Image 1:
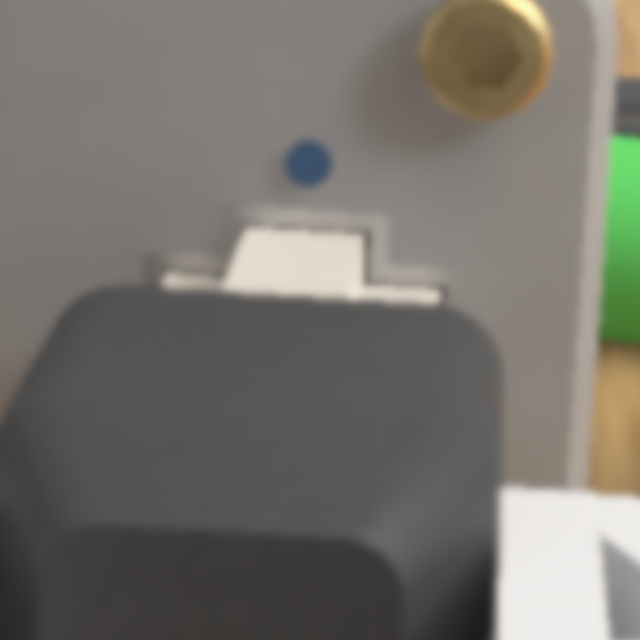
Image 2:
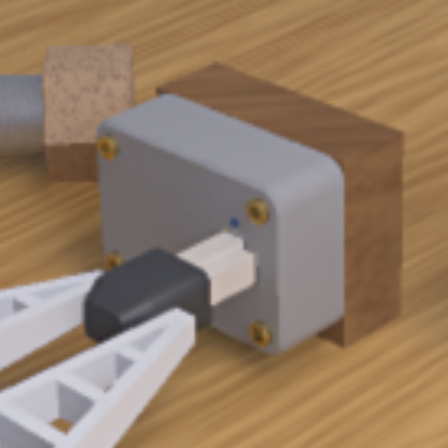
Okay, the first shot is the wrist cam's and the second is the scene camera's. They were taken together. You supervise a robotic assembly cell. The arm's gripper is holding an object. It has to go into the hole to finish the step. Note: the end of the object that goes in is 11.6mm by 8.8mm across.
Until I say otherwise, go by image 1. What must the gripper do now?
It's lined up and straight, so slide it straight in.
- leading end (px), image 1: (299, 354)
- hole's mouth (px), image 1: (300, 357)
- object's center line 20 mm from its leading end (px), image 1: (261, 498)
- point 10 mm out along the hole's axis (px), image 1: (283, 424)
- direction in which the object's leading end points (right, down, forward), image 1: [0.01, -0.26, 0.97]
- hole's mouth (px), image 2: (236, 258)
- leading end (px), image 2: (235, 258)
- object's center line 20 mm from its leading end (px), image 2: (165, 294)
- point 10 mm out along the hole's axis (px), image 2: (201, 276)
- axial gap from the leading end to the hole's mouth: 0.2 mm
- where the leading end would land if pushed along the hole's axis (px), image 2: (236, 258)
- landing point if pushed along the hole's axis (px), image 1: (300, 353)
